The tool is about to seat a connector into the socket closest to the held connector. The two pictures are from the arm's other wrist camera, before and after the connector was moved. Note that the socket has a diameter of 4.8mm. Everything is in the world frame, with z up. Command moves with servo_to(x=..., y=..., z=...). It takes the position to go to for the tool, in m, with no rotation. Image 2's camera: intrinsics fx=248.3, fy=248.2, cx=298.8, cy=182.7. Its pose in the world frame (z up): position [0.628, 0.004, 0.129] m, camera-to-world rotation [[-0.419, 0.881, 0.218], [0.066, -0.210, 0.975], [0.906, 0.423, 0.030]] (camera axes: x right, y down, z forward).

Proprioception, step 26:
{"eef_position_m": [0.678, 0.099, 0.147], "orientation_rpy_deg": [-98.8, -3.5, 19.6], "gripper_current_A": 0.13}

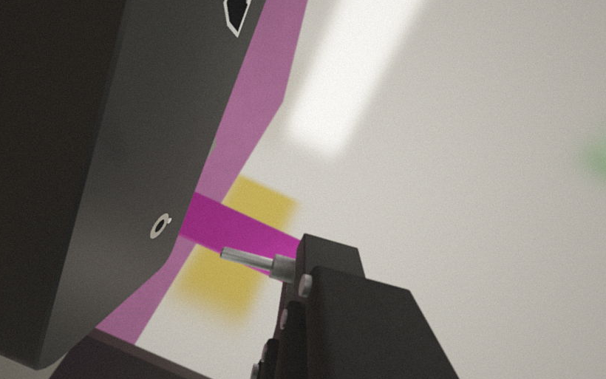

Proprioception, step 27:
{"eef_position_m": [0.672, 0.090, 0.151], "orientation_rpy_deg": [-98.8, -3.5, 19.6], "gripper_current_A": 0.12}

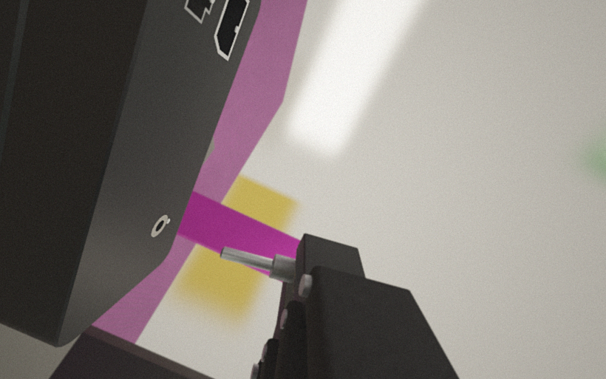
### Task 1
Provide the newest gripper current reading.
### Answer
0.12 A

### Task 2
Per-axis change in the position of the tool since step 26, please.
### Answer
[-0.006, -0.009, 0.004]
